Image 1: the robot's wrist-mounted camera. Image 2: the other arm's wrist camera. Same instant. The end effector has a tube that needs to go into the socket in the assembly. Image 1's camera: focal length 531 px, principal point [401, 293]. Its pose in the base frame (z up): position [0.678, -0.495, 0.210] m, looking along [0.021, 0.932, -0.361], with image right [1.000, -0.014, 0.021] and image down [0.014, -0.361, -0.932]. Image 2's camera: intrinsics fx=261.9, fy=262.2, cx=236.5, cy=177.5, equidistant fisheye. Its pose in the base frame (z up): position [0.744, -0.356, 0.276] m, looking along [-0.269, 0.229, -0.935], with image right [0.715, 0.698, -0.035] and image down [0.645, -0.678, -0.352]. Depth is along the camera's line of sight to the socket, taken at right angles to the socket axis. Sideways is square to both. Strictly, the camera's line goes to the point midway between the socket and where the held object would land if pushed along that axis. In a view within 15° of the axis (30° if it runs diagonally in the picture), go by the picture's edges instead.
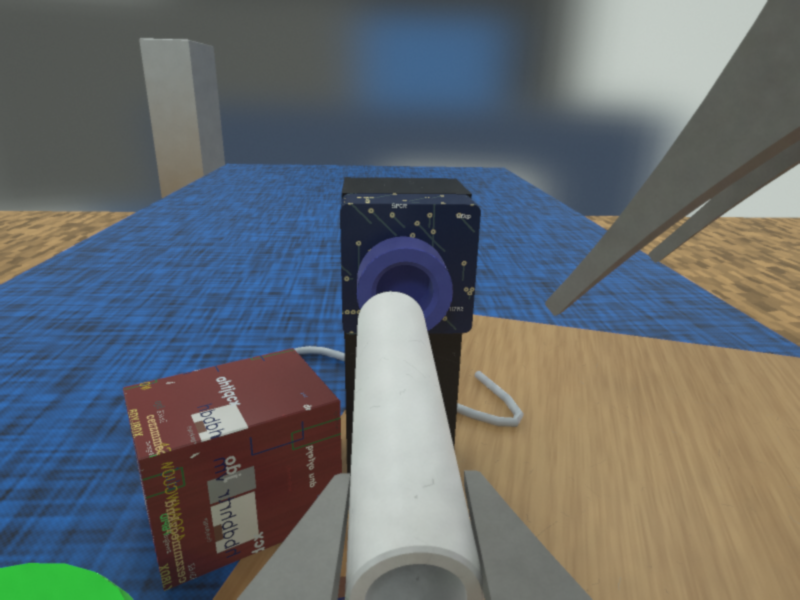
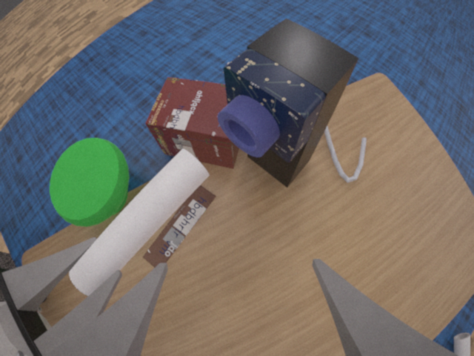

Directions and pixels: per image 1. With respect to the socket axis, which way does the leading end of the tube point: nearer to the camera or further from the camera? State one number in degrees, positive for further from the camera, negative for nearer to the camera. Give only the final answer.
-1
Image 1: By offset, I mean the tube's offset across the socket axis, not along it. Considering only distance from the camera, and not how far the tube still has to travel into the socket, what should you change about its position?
Move it farther from the camera
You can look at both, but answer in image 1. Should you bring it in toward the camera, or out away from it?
Out away from it
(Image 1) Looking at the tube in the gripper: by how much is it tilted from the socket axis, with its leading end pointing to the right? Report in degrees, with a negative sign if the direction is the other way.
1
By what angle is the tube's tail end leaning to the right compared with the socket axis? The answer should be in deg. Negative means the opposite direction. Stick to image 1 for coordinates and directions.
-1
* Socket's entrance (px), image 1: [405, 294]
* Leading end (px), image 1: [391, 322]
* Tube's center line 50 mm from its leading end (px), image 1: [398, 408]
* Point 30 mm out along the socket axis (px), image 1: [411, 325]
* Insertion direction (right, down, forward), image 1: [-0.07, -0.36, 0.93]
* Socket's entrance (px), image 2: [239, 135]
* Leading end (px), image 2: [195, 162]
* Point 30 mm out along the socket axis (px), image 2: [206, 169]
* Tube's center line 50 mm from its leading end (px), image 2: [137, 223]
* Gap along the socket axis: 31 mm
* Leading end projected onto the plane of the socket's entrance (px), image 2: [230, 127]
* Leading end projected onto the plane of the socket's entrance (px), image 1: [387, 289]
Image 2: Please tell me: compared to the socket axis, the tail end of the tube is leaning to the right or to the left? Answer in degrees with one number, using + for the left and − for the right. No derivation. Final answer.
0
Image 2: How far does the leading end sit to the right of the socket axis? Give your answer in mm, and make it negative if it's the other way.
-7
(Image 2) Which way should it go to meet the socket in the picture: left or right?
Right
